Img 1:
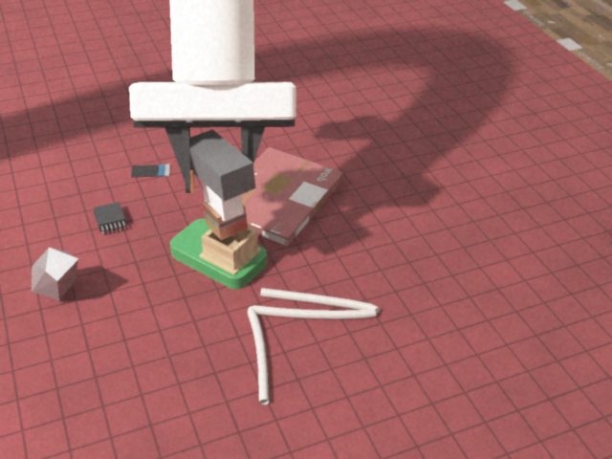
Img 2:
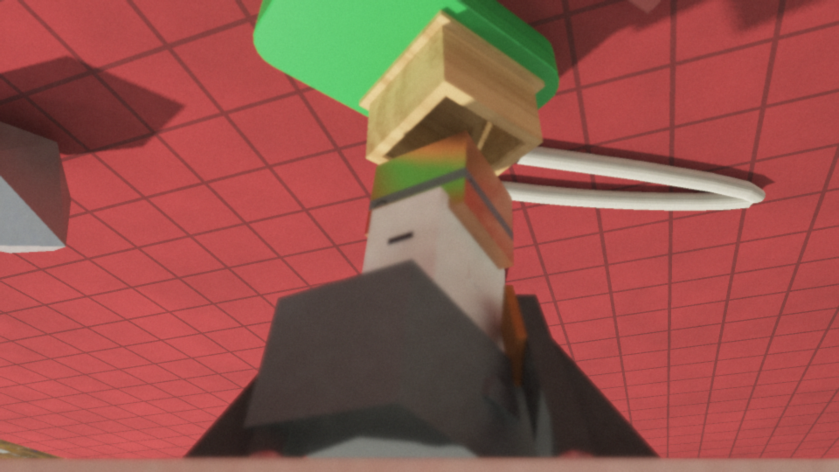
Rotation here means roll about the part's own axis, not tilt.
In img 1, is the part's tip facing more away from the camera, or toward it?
away
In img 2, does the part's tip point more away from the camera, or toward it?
away
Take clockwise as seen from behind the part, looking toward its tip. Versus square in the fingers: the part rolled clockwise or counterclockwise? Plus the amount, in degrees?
31 degrees counterclockwise
